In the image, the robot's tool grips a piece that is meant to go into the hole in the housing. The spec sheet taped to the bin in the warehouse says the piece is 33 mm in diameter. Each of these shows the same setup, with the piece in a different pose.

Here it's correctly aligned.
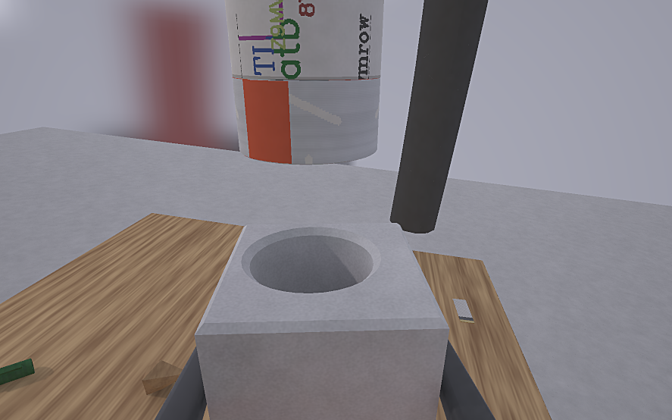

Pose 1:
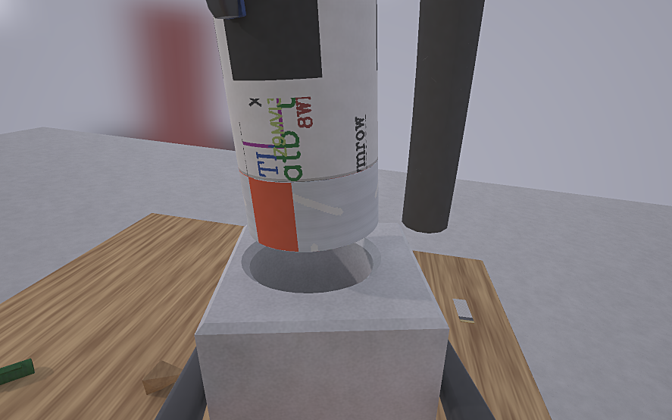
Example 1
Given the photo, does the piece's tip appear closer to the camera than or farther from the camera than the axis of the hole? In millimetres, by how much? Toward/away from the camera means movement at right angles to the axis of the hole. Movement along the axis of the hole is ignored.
closer, 2.5 mm
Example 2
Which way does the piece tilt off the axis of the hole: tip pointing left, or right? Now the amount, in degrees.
right, 3°
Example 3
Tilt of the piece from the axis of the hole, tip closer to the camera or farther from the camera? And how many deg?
farther, 1°

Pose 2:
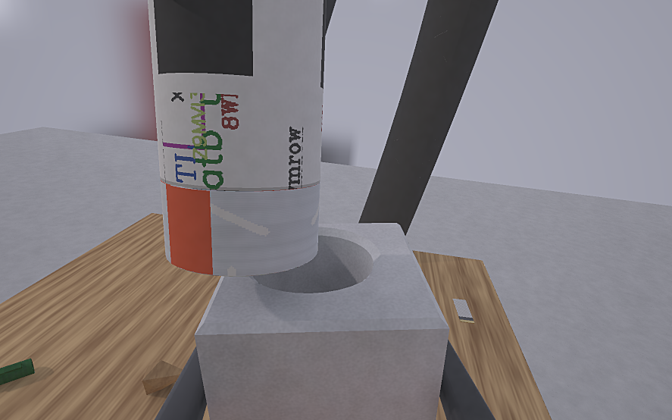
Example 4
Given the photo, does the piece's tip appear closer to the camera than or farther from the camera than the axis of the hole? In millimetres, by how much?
closer, 12.9 mm
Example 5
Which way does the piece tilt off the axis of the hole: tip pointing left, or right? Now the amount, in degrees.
left, 4°
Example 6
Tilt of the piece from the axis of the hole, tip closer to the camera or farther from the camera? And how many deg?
closer, 9°
